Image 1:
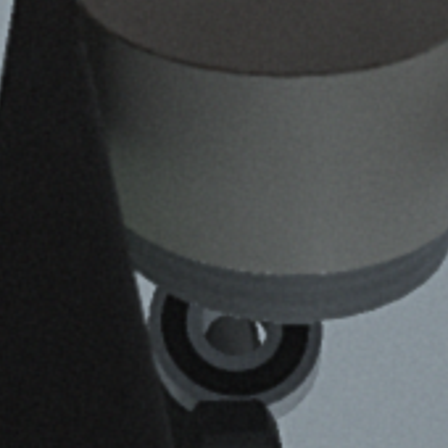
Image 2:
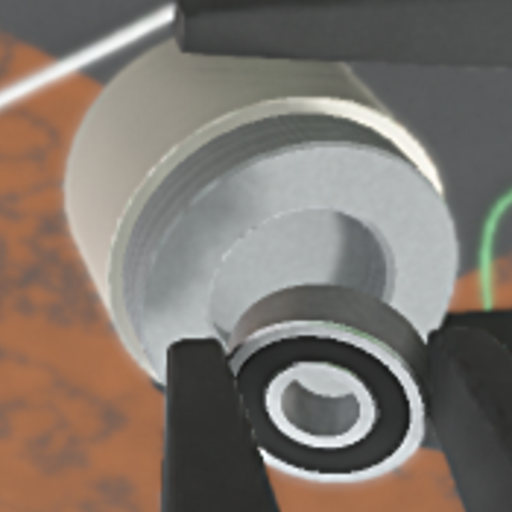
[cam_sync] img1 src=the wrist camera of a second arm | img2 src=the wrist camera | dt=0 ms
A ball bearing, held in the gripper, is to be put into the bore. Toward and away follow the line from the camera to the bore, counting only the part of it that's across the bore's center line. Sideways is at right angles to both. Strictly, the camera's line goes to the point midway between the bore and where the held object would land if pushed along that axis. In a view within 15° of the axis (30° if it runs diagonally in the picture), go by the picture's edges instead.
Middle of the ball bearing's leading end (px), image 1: (234, 323)
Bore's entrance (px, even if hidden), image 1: (273, 210)
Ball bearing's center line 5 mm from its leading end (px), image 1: (235, 343)
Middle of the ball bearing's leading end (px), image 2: (328, 366)
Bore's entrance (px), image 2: (301, 293)
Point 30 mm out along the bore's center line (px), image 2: (442, 504)
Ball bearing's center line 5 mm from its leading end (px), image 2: (319, 406)
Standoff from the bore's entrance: 16 mm
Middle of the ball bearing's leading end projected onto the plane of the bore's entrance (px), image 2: (265, 268)
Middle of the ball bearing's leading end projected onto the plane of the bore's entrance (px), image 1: (232, 187)
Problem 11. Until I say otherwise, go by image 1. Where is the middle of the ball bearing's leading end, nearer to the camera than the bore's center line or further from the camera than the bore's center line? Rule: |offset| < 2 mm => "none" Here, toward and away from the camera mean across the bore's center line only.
Further
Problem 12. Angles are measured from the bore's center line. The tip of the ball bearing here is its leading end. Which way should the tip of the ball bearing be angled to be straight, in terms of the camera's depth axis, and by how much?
Away from the camera, 28°
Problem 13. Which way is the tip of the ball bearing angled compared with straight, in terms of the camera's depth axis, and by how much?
Toward the camera, 28°
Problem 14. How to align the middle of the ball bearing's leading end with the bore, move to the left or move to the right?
Right
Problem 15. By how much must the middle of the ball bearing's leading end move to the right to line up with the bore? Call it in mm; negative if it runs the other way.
4
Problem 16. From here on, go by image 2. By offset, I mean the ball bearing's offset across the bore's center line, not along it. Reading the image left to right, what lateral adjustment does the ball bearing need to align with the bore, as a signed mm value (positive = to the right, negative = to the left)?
+1 mm
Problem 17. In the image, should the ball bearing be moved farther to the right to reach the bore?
Yes
